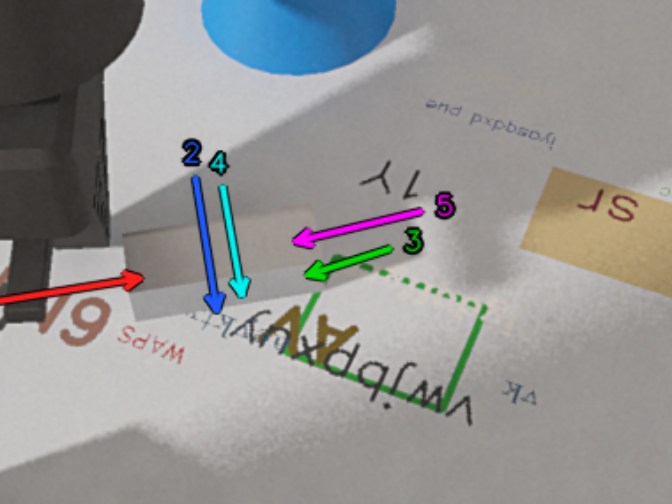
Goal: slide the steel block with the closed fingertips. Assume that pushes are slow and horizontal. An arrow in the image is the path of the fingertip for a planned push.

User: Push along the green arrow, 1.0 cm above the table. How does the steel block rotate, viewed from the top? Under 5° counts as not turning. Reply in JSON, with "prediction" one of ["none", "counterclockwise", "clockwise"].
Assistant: {"prediction": "clockwise"}
